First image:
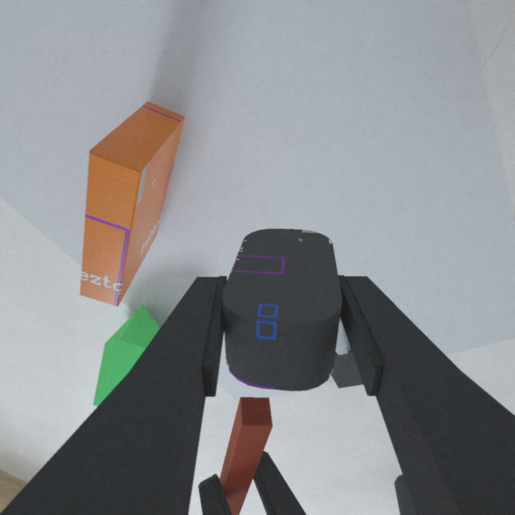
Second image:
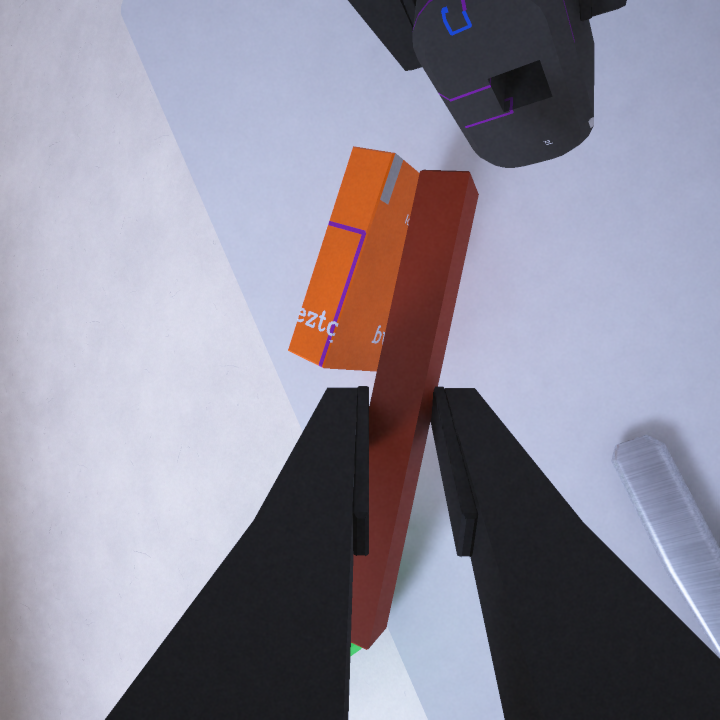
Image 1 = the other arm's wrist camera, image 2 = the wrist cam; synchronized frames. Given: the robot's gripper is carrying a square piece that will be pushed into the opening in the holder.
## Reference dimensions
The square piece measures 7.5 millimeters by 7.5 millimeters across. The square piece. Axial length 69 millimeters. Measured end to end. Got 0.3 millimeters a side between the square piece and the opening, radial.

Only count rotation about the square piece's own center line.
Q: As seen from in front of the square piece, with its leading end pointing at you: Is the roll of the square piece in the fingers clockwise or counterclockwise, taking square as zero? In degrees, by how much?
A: Clockwise, 22°
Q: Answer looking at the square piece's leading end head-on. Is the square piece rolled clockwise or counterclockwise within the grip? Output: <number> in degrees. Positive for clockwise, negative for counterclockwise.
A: +22
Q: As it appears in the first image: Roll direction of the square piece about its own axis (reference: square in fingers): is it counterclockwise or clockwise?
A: Clockwise
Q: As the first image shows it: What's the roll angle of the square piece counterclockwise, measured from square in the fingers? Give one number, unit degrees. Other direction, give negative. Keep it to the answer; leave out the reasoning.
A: -22
